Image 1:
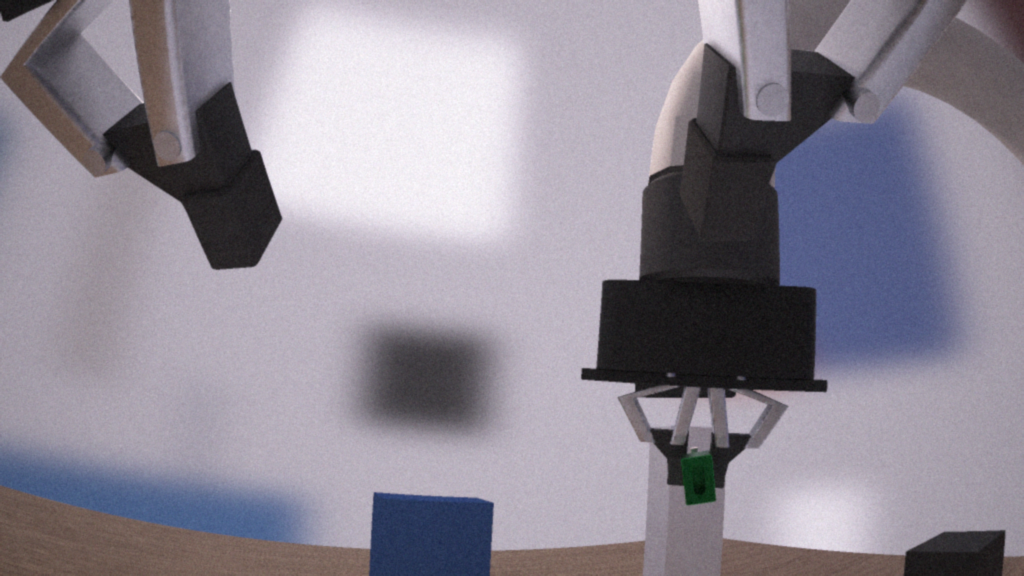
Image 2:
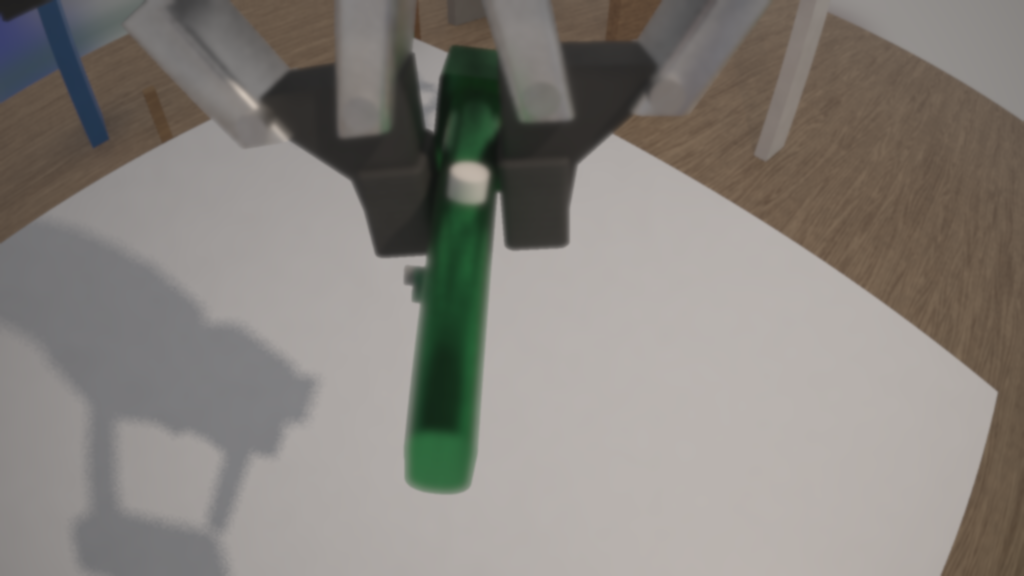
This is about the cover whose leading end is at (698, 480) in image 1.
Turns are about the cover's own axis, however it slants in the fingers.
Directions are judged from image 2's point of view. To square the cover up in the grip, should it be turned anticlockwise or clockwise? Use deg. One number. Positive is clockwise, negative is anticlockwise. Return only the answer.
-12
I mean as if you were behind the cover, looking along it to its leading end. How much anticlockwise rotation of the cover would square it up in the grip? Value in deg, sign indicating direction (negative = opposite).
+12
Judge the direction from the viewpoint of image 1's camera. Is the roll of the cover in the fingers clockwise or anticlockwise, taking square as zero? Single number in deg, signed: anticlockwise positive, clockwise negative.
+12
